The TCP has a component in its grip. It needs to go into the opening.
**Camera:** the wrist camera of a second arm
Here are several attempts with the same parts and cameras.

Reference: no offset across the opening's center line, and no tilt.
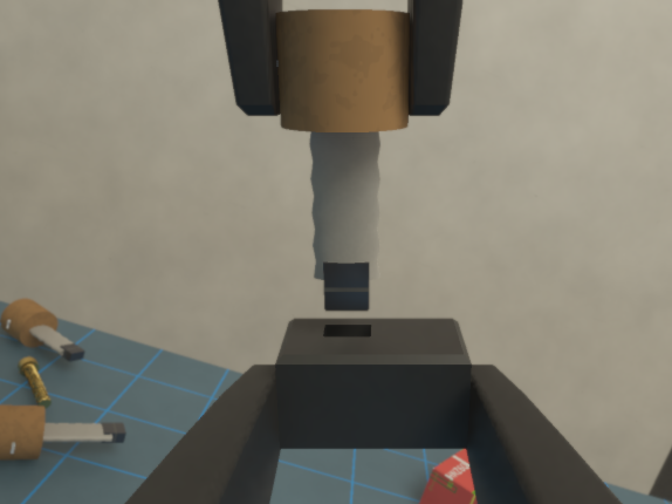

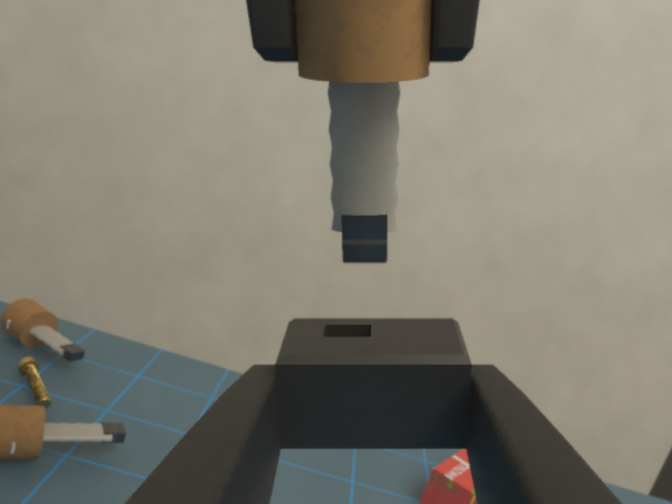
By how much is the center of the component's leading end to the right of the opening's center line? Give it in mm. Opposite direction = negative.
3.0
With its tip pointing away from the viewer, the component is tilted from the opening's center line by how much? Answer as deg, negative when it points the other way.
5
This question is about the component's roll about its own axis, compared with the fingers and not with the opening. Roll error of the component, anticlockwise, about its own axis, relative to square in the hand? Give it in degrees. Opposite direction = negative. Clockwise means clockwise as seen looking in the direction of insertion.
0
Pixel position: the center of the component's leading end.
(364, 258)
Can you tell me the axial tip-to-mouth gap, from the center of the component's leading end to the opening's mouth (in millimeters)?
11.8 mm

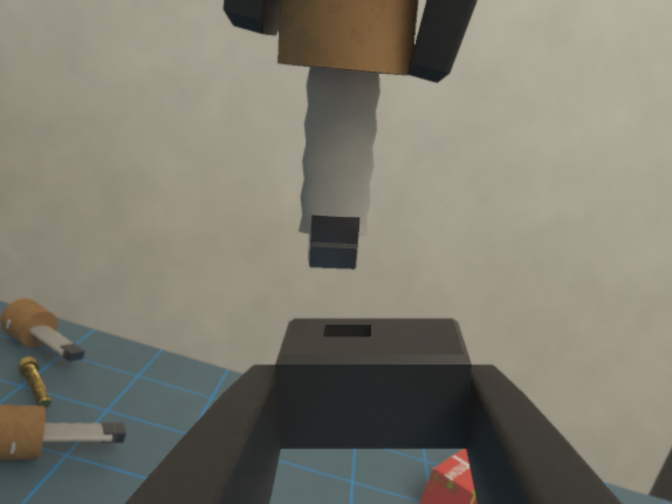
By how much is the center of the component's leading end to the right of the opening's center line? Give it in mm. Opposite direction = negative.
-2.4
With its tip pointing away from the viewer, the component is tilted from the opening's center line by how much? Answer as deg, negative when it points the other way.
-1
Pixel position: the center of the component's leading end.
(331, 264)
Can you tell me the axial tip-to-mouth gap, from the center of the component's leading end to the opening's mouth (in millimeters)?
12.4 mm

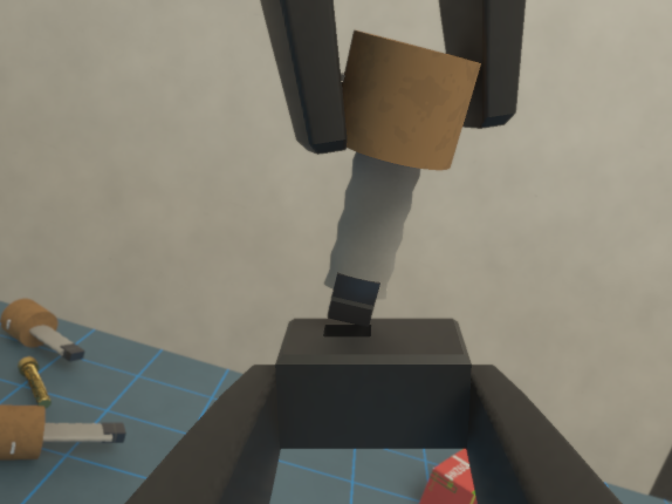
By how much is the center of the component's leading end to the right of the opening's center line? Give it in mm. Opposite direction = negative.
0.1
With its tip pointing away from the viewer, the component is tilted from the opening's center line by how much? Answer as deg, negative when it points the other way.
3
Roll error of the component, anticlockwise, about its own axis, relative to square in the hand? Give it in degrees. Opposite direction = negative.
-19
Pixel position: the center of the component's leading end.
(348, 317)
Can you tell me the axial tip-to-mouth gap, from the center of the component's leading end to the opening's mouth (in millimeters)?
1.4 mm

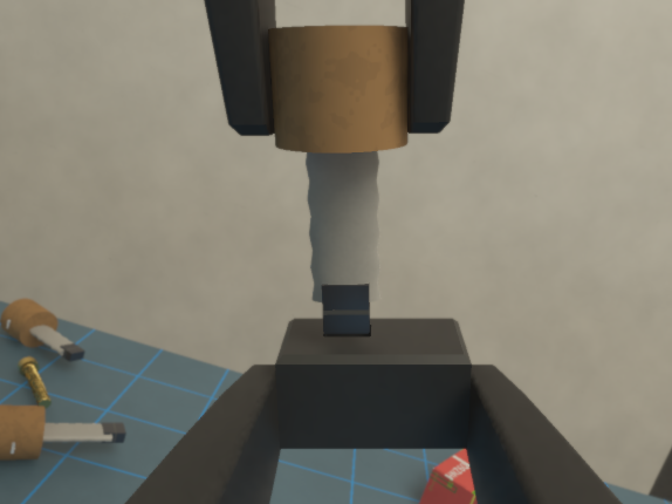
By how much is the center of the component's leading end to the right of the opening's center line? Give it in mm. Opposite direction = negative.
-0.1
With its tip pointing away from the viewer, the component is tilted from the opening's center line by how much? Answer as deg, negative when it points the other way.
0
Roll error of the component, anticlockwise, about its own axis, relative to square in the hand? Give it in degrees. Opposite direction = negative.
0
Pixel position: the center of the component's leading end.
(347, 328)
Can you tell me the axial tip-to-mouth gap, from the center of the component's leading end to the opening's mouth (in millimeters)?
2.2 mm

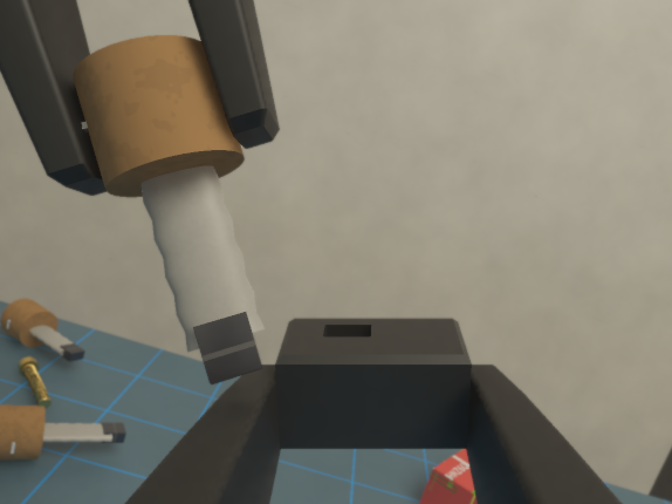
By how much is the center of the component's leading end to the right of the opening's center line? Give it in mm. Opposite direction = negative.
-16.7
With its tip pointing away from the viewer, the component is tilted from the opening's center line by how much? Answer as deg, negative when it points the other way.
-22
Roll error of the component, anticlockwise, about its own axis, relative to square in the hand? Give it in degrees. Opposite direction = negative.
13
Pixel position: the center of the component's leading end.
(237, 376)
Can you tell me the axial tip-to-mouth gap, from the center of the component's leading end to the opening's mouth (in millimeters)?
1.6 mm

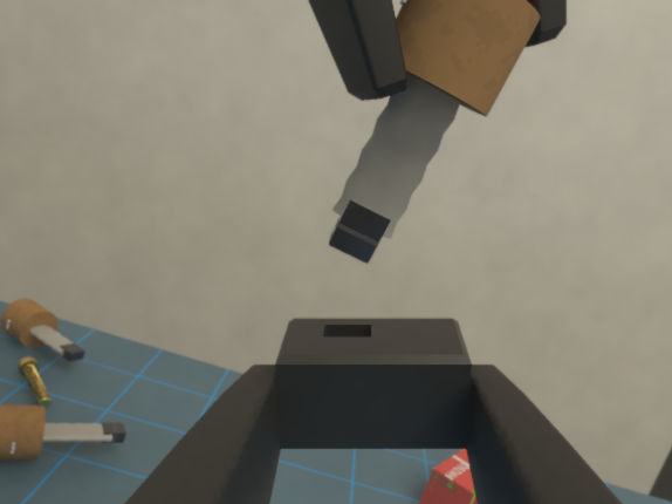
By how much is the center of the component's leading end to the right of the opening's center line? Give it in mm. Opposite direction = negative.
0.2
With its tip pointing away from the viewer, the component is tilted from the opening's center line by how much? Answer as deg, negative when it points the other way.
-1
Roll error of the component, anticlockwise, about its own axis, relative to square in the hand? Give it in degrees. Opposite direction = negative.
-27
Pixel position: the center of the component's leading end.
(347, 251)
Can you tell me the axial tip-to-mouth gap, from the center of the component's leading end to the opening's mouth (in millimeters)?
12.8 mm

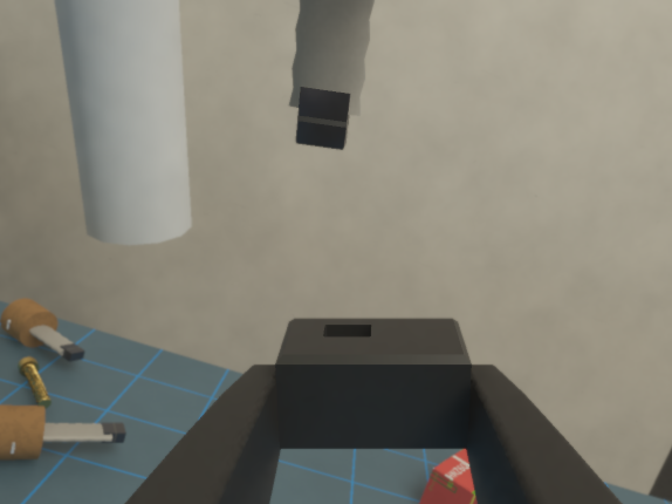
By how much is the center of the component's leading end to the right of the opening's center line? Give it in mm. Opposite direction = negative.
-3.6
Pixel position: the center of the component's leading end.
(321, 145)
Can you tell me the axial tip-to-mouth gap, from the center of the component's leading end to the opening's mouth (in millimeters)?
30.3 mm
